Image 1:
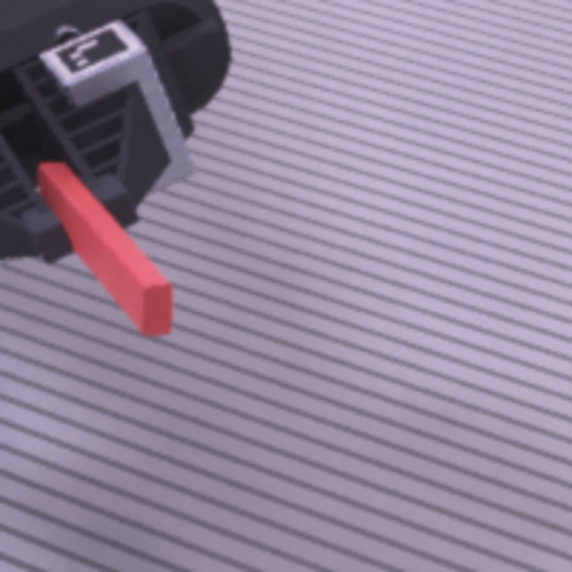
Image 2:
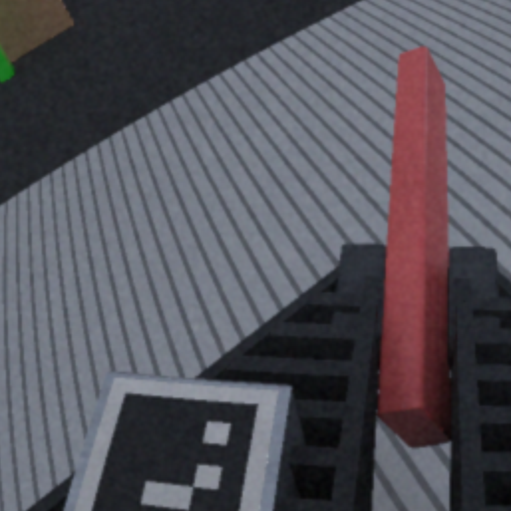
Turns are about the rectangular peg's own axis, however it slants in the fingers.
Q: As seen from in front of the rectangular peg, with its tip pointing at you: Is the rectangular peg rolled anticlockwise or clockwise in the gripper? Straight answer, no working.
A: clockwise
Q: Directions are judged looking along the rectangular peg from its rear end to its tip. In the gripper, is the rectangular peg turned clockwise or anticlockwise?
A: anticlockwise
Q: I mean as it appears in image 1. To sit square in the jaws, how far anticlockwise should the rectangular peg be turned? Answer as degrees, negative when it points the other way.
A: 23.1
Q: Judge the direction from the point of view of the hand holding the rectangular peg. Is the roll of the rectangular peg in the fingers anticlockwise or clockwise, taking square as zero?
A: anticlockwise
